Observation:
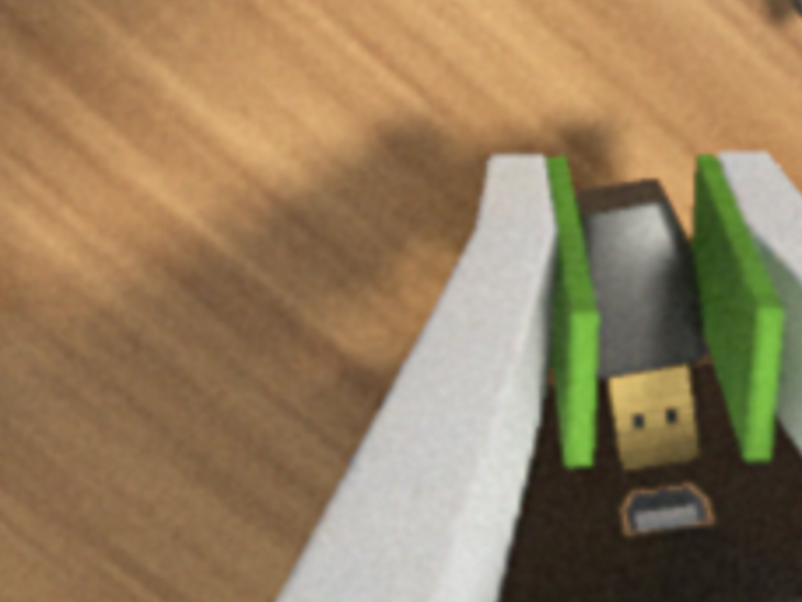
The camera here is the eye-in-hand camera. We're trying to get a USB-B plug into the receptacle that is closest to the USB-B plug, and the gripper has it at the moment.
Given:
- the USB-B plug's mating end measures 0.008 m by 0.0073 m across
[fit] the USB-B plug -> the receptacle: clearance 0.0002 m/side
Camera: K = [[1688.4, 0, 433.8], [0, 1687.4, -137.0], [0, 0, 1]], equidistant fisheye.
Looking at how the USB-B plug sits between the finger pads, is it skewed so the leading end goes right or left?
right

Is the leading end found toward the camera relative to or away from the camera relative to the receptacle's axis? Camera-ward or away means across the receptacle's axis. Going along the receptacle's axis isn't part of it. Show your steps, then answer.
Leading end at (657, 449), receptacle at (665, 508)
Gap along the axis ≈ 5.6 mm
Pushed straight in, it lands at (661, 493)
Its miss has a component of 14.9 px away from the camera
Scale that way ≈ 4.7 px/mm
Offset = 14.9 / 4.7 = 3.2 mm
So: away

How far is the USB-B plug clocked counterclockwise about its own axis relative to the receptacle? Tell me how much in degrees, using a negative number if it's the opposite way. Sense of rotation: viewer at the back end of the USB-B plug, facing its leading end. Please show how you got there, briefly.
Across its leading end, its midline runs from (620, 456) to (694, 443)
Matched to the receptacle, that would run from (620, 456) to (694, 443)
So it's rolled about 0°
So: 0

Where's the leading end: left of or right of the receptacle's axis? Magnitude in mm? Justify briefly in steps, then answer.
Leading end at (657, 449), receptacle at (665, 508)
Gap along the axis ≈ 5.6 mm
Pushed straight in, it lands at (661, 493)
Its miss has a component of 2.9 px left
Scale that way ≈ 9.35 px/mm
Offset = 2.9 / 9.35 = 0.3 mm
So: 0.3 mm left

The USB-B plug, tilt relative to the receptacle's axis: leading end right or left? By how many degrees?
3 deg right
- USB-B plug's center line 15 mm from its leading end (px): (639, 324)
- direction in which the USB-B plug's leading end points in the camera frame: [0.17, 0.98, 0.12]
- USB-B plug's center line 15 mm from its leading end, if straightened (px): (646, 325)
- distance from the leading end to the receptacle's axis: 3.2 mm
